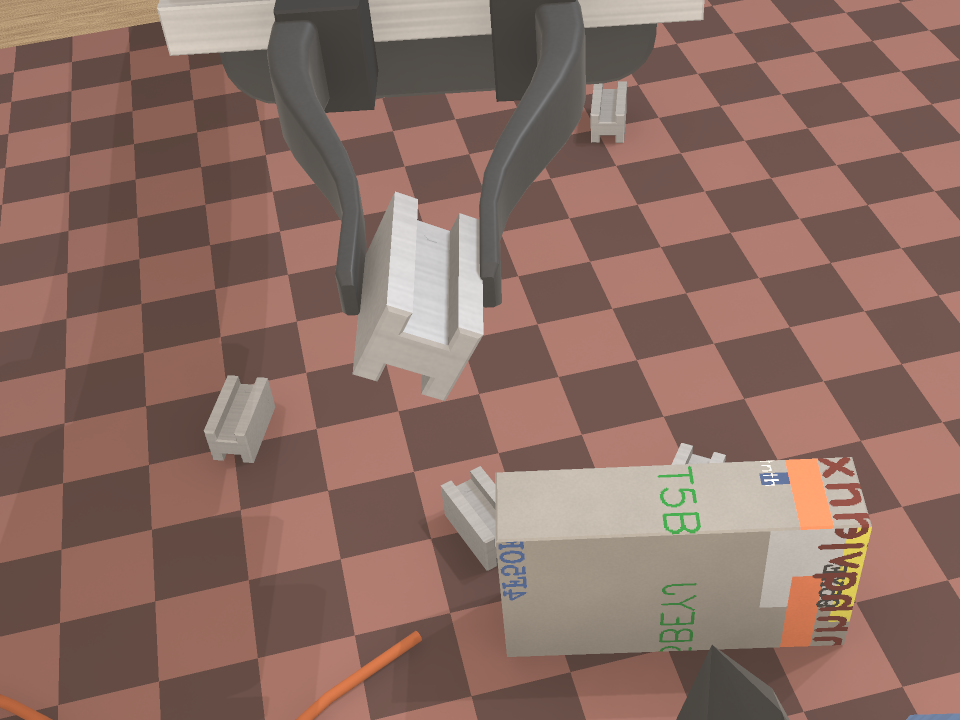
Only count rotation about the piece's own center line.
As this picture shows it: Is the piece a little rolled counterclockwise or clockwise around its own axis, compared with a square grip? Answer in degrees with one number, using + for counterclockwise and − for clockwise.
-27
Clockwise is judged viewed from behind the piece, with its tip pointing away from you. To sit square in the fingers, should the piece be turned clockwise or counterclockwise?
clockwise
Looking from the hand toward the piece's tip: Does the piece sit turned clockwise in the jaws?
no
